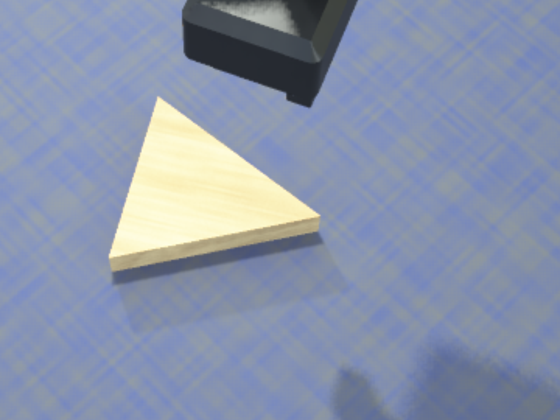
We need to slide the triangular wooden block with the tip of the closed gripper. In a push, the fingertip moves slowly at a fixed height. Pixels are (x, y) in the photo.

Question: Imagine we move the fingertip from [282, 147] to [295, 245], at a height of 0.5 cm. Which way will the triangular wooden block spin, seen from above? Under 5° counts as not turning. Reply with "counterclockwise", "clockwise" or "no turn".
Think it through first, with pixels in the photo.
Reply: In the photo, it goes mostly down.
The center of mass is at [195, 196].
The push's line passes right of the center of mass.
Pushing down, right of the center of mass, turns it clockwise.
Answer: clockwise
